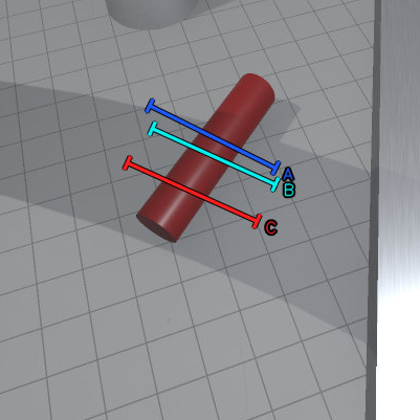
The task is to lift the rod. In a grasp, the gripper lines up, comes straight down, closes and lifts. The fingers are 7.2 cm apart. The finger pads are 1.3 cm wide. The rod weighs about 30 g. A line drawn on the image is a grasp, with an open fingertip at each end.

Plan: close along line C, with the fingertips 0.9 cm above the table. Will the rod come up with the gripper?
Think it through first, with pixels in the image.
Open fingertips: (127, 162) and (257, 221)
Way in: clear.
The fingers overlap it by 1.2 cm from their tips.
Width at the pads: 2.1 cm
Once gripped, the pads press on it head-on.
Weight: about 30 g
Center of mass: (211, 153), 2.2 cm horizontally from the middle of where it's gripped
The pads can hold that.
Answer: Yes
